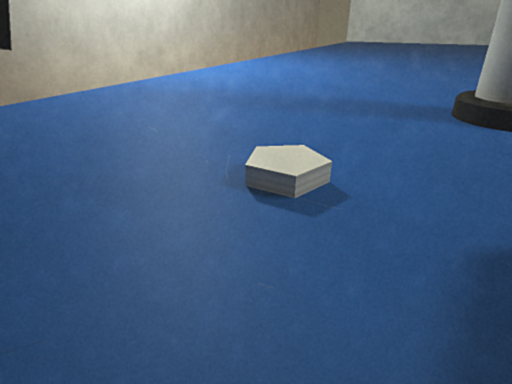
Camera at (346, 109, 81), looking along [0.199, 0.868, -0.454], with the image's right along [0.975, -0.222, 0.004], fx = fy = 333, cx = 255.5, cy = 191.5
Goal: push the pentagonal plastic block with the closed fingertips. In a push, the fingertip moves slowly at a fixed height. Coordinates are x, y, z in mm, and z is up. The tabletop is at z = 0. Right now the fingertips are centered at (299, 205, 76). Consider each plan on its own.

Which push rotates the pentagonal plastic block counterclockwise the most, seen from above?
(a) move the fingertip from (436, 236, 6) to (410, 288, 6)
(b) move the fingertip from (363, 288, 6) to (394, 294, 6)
(a)

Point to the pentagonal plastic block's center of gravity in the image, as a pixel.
(286, 167)

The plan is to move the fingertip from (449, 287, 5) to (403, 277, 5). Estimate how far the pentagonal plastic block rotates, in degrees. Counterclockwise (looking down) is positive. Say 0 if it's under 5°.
0

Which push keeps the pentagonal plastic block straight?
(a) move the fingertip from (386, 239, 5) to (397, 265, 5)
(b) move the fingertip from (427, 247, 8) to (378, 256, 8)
(a)

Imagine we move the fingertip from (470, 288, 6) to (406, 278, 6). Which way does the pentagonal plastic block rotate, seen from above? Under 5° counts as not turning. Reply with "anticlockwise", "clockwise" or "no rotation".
no rotation

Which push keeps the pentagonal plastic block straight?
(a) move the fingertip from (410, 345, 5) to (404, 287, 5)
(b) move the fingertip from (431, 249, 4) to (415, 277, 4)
(a)

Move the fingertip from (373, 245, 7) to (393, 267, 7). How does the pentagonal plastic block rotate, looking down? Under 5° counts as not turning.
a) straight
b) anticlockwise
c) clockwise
a
